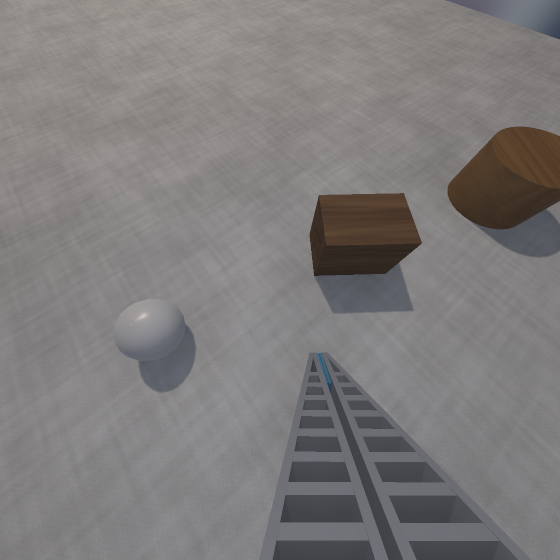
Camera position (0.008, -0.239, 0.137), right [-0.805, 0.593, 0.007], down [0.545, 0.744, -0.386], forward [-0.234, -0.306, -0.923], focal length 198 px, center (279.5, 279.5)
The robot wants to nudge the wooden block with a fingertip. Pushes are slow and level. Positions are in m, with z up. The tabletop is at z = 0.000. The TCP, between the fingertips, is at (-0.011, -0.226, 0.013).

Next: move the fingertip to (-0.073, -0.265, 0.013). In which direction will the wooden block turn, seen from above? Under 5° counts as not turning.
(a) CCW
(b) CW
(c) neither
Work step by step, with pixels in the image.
The push goes from (318, 361) to (349, 257).
In the image, it goes mostly up.
The center of mass is at (355, 237). Projected to the push's height, it's at (351, 244).
The push's line passes through the center of mass.
Pushing up, through the center of mass, slides it with almost no turn.
Answer: c

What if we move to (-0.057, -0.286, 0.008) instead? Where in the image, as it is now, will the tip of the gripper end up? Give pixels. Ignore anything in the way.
(311, 251)

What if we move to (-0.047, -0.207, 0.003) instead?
(377, 350)

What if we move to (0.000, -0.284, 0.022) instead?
(246, 290)

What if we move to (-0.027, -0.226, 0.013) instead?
(338, 343)

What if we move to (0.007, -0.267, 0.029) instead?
(249, 316)
